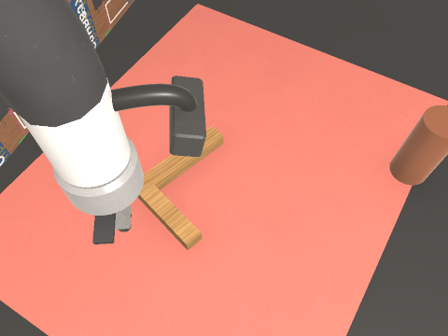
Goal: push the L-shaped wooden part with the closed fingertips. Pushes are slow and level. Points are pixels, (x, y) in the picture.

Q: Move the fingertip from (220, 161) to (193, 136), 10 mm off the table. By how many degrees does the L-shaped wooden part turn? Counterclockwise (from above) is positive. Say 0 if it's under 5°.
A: 23
